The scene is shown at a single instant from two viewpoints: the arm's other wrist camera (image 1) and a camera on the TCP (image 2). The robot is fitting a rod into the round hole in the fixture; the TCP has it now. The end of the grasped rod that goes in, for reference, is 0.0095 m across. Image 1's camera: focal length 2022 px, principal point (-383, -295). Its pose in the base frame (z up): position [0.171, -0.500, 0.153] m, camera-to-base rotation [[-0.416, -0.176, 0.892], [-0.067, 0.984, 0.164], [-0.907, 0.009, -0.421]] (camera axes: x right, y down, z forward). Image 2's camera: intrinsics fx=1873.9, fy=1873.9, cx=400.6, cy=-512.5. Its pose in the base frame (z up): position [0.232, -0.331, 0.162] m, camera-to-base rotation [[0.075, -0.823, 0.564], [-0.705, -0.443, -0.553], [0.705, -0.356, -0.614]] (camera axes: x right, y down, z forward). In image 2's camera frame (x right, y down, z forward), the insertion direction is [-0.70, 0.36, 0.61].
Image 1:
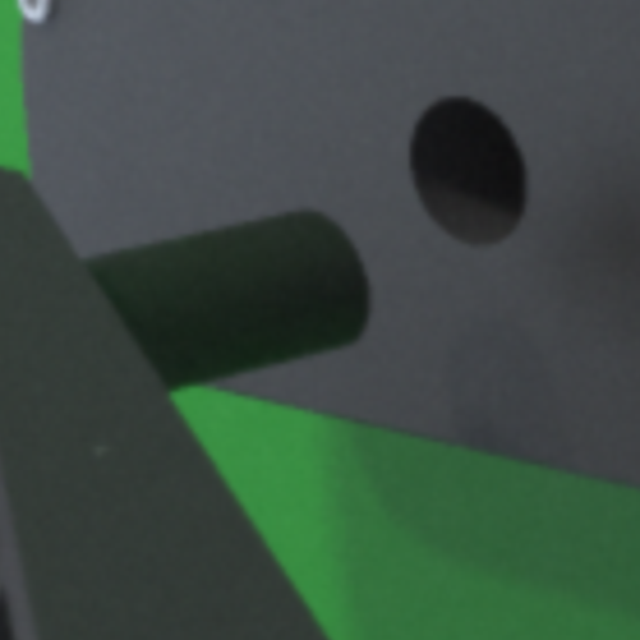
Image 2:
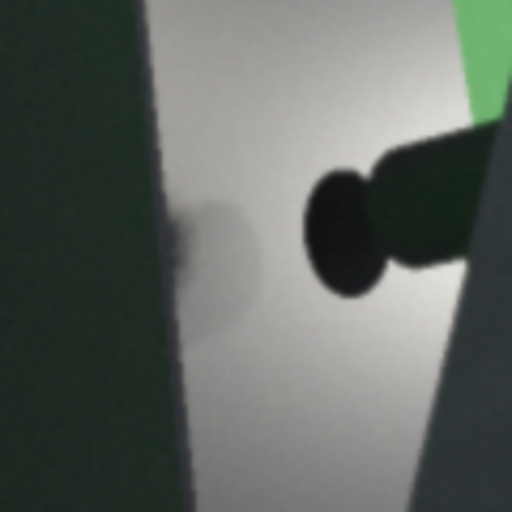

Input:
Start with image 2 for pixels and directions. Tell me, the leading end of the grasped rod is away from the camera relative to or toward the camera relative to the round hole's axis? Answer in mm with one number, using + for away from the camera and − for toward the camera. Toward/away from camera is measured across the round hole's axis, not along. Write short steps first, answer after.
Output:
Image 2: tip at (410, 206), round hole at (348, 232)
Image 1: tip at (320, 278), round hole at (466, 170)
Let g be the gap along the axis, d the offset away from image 2's camera, and s the offset downward in image 2
s ≈ -1.2 mm
In image 2 it looks 5.2 mm out along the axis: 0.69 g + 0.72 d = 5.2
In image 1 it looks 5.7 mm across the axis (down is positive): -0.99 d + 0.17 s = 5.7
Solving: g = 13.8 mm, d = -6.0 mm
Answer: -6.0
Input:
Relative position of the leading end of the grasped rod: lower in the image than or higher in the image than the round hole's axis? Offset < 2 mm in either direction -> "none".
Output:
none
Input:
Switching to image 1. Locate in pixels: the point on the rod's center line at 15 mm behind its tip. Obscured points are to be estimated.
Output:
(145, 320)
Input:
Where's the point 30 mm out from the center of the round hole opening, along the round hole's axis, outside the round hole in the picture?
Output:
(137, 218)
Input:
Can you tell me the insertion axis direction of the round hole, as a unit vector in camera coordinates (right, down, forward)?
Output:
[0.91, -0.01, 0.42]
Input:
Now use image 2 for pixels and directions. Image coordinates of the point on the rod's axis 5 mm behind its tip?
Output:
(451, 196)
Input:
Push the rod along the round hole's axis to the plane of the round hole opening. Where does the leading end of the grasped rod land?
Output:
(295, 226)
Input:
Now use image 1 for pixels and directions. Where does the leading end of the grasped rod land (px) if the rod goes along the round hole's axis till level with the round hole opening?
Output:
(464, 254)
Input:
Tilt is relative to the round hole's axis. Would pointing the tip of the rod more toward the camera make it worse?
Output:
Yes
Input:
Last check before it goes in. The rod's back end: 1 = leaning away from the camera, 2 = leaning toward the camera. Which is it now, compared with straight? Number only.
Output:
1
